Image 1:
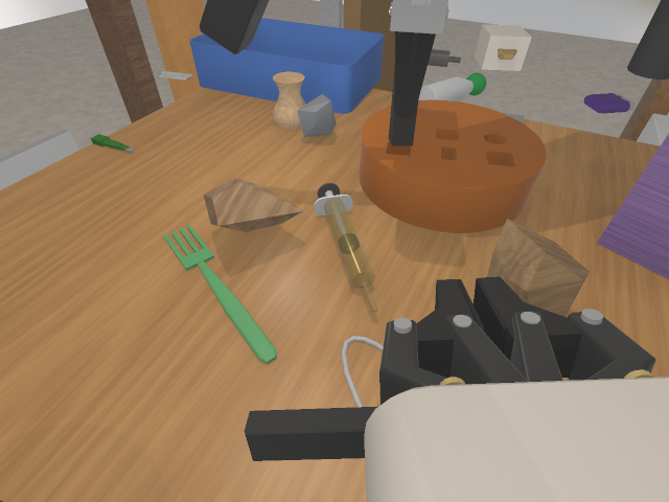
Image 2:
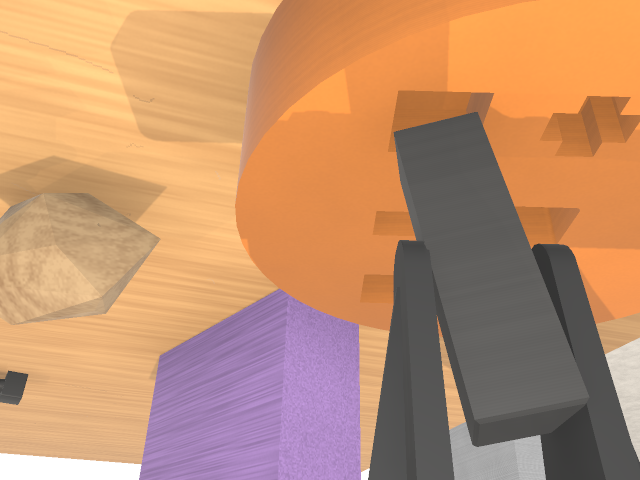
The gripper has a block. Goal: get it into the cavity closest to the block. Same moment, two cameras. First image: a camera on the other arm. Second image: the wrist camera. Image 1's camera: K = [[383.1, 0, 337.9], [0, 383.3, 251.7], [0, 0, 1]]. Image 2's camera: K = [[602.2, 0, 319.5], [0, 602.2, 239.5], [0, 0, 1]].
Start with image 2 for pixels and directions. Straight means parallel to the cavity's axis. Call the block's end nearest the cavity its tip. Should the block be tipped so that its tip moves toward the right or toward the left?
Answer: Its tip should move toward the right.
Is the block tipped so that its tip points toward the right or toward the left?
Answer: Its tip points toward the left.
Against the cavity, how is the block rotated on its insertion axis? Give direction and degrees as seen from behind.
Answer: Anticlockwise 12°
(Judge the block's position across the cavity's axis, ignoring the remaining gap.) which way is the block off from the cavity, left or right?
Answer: left
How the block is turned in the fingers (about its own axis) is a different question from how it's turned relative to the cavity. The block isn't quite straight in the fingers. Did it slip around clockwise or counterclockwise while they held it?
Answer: It slipped around counterclockwise, 12 degrees.
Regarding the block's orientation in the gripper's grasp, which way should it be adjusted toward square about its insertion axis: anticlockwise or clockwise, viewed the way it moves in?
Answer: Clockwise
